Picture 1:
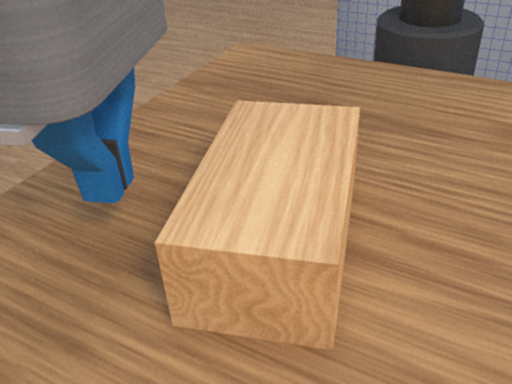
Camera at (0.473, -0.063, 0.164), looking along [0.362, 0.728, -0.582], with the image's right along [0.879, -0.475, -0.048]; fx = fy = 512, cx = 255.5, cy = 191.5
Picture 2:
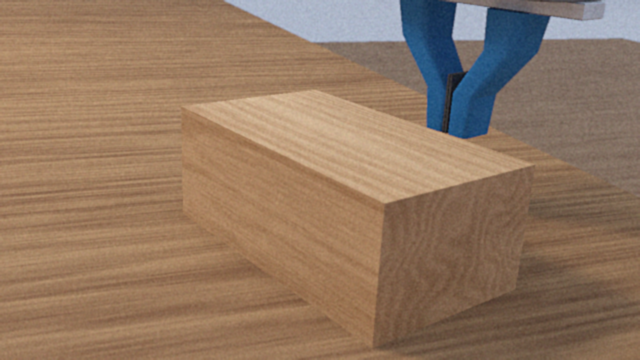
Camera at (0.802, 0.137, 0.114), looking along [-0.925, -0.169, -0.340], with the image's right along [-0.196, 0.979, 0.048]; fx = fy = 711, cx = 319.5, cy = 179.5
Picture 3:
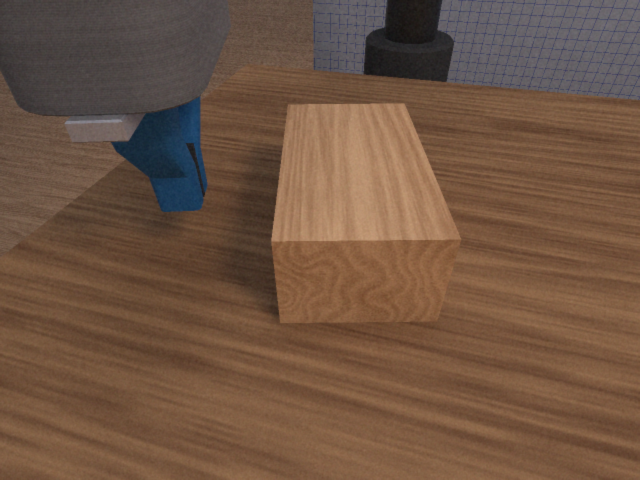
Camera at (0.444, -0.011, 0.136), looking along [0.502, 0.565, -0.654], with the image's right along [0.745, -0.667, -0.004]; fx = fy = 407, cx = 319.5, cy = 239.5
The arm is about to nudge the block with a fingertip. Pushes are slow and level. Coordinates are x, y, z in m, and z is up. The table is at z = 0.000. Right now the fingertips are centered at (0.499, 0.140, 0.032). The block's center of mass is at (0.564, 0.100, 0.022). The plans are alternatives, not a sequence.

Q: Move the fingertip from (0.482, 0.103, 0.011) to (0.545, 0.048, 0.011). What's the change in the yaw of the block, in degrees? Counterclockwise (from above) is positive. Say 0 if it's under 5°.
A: 44

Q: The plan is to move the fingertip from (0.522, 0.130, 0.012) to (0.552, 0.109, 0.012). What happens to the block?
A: It slides along with almost no turn.

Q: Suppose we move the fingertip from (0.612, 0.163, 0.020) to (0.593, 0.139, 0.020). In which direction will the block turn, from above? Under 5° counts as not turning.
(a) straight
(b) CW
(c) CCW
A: a
